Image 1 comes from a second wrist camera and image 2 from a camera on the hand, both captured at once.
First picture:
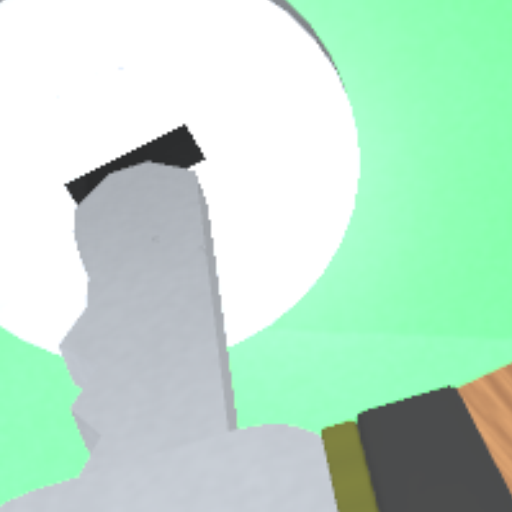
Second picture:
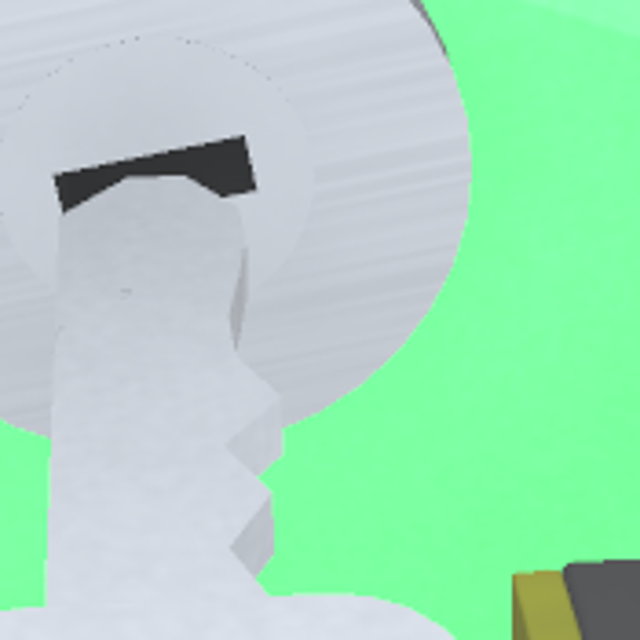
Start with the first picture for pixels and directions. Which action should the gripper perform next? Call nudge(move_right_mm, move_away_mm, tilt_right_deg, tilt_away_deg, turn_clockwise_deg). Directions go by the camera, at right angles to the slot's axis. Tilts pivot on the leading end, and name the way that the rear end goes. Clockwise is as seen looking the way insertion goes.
nudge(0.0, 0.0, 0, 0, -10)
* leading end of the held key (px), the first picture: (135,184)
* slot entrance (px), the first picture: (135,171)
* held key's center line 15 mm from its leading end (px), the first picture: (141,324)
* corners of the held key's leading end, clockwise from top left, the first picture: (109,173), (148,161), (160,195), (122,207)
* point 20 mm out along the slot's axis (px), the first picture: (143,363)
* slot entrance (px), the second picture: (155,182)
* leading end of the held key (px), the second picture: (156,201)
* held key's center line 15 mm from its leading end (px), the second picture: (166,406)
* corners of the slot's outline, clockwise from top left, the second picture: (52,174), (244,134), (257,190), (67,229)
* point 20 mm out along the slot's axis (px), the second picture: (169,461)
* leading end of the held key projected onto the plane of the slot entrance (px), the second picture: (155,182)
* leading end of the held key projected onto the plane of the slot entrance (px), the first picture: (134,171)
